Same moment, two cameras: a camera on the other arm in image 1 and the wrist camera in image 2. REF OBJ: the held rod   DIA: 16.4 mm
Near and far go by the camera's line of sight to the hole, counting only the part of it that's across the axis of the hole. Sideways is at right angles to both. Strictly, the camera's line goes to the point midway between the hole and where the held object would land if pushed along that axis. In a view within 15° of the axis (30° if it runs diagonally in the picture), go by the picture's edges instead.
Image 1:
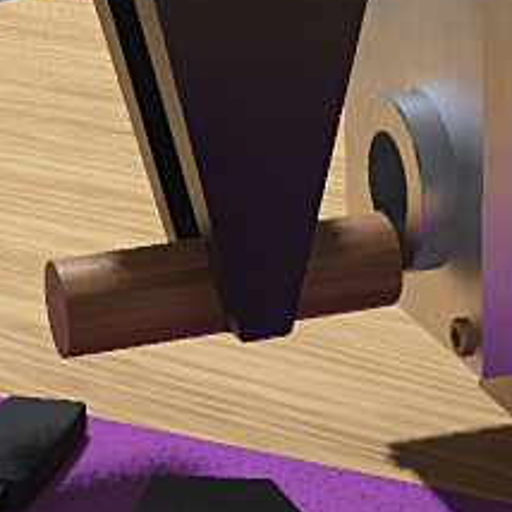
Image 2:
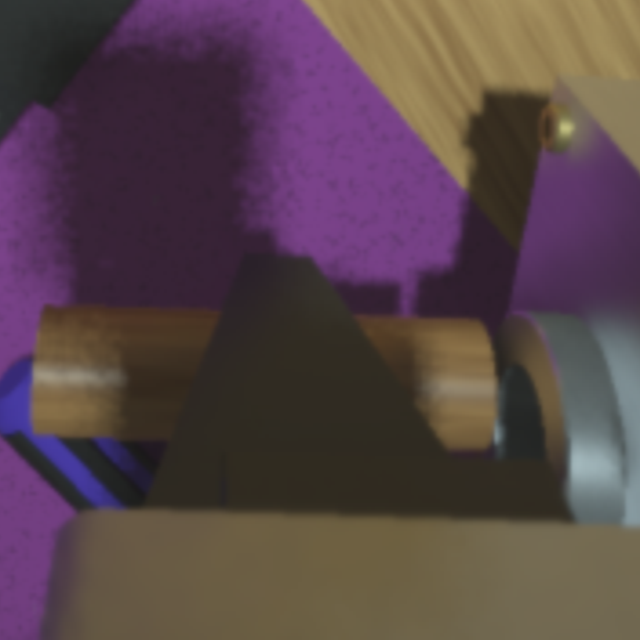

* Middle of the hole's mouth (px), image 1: (387, 183)
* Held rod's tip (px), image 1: (383, 258)
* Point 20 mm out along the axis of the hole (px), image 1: (274, 198)
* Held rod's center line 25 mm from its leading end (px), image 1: (244, 280)
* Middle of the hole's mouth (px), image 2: (519, 443)
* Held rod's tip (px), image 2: (478, 383)
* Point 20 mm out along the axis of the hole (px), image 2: (353, 432)
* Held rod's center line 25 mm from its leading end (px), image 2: (288, 377)
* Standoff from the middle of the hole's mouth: 1.5 mm
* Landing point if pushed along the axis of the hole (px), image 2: (489, 384)
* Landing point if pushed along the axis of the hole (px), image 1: (391, 257)

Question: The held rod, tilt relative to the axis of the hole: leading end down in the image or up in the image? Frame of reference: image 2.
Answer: Up

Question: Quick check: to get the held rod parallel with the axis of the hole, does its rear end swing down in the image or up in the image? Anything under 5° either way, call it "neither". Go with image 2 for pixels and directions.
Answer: neither

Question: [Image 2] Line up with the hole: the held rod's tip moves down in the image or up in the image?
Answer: Down

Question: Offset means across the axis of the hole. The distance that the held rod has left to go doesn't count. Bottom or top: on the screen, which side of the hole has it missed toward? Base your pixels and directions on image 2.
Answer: top

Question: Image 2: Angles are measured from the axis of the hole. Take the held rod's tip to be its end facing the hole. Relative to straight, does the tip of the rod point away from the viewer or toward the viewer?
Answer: toward

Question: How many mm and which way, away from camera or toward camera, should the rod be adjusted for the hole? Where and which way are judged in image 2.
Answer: 10.9 mm toward the camera.

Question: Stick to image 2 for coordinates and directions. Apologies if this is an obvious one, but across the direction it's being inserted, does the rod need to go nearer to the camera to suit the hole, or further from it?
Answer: nearer
